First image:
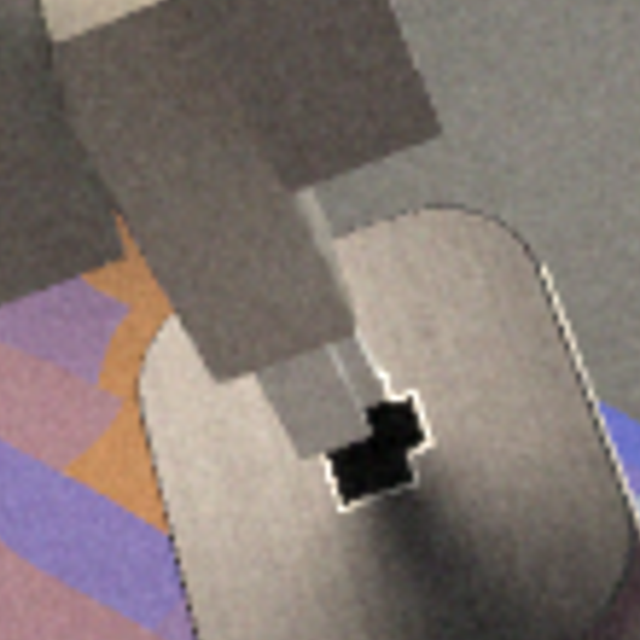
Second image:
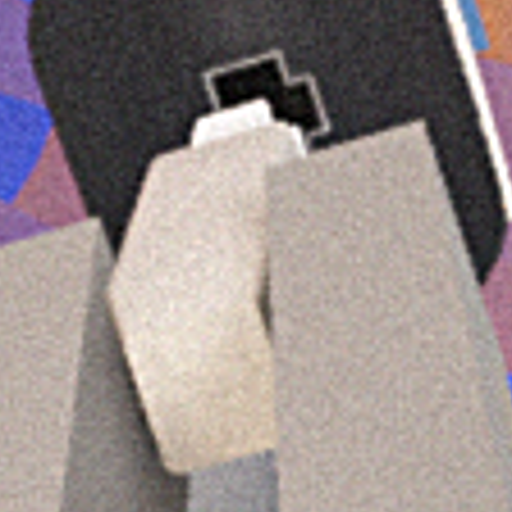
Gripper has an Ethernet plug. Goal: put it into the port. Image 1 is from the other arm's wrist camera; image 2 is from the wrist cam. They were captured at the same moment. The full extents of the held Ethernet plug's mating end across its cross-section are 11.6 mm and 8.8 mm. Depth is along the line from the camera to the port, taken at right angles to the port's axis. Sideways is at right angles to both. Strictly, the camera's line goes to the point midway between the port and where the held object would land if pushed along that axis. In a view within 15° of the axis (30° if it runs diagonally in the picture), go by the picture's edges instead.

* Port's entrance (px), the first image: (361,440)
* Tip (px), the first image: (323,401)
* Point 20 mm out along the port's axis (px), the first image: (303,336)
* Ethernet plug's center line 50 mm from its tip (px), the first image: (128,27)
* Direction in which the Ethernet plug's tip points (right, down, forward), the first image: [0.41, 0.56, 0.72]
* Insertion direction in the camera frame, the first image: [0.39, 0.46, 0.79]
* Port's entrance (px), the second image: (261,119)
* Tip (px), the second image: (250,165)
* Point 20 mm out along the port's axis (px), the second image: (260,200)
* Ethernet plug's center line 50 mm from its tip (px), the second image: (217,358)
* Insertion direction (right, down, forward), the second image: [0.02, -0.22, 0.98]
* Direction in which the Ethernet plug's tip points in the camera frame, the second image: [0.06, -0.10, 0.99]
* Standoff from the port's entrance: 9.7 mm
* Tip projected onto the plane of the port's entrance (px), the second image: (251,128)
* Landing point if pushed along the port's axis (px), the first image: (350,449)
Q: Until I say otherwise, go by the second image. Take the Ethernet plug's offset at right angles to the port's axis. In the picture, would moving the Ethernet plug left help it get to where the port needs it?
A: No
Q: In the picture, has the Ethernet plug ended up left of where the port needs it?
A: Yes
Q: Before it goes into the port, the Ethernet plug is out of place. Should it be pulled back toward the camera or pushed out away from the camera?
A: Pulled back
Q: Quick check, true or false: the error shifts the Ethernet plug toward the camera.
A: False
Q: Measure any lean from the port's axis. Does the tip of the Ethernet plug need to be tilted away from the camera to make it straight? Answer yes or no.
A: no
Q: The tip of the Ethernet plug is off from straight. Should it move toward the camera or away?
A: toward
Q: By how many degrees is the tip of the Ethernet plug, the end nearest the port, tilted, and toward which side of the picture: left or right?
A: 2.3° to the right
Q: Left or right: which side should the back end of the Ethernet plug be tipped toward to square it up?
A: Right
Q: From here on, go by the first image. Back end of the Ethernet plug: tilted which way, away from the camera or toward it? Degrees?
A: Away from the camera, 7.0°
